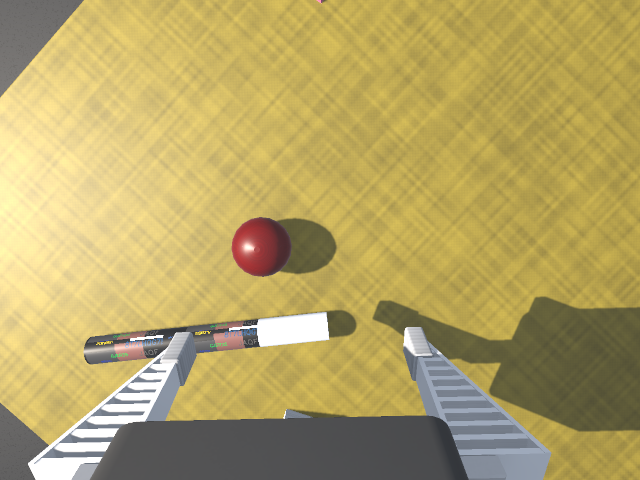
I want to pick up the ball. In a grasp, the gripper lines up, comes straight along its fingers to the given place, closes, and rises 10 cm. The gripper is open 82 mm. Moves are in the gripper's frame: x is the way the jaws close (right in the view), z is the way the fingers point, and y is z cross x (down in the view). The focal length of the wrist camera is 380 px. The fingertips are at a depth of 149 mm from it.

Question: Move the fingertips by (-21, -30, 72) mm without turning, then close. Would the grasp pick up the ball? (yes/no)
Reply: no
